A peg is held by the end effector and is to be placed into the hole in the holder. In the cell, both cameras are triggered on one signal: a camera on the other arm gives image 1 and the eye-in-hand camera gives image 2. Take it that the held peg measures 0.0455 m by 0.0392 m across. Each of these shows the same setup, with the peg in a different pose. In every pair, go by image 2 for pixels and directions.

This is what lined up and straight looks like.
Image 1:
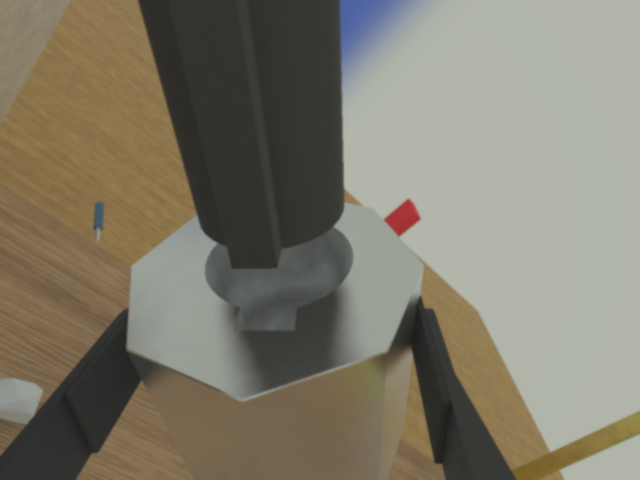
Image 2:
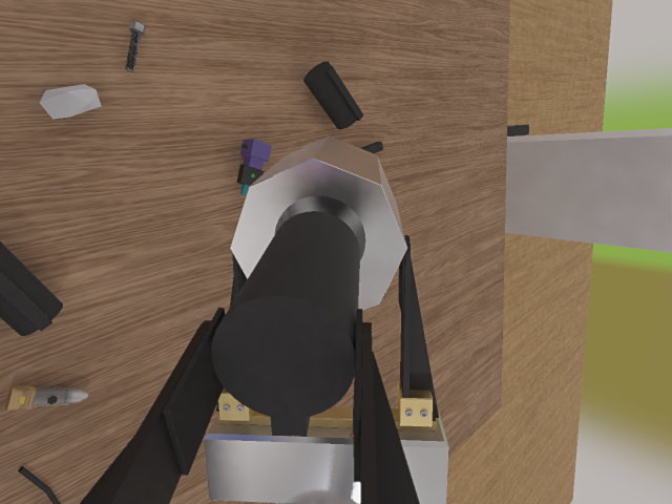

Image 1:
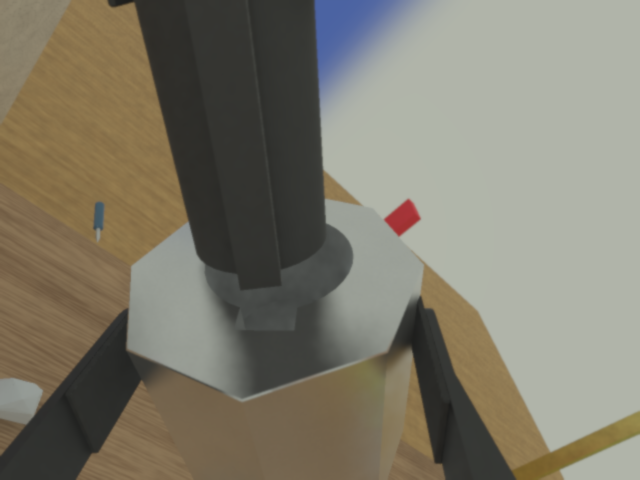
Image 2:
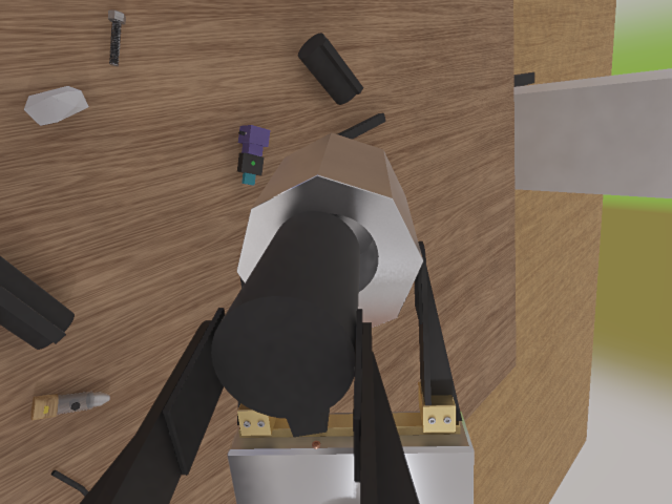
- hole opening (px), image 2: (330, 259)
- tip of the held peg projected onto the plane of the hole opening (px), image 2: (316, 250)
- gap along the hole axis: 4 mm

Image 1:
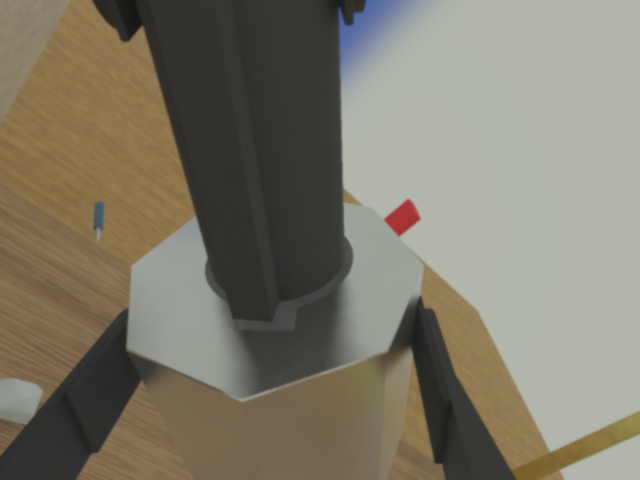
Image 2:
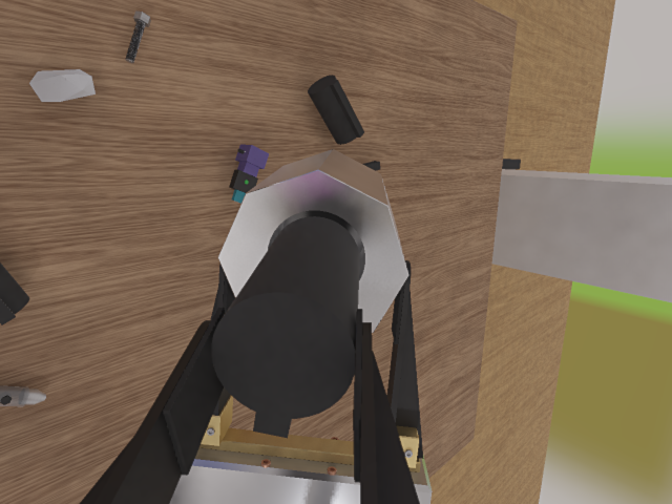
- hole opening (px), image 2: (316, 258)
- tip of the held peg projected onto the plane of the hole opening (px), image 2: (315, 259)
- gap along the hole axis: 1 mm
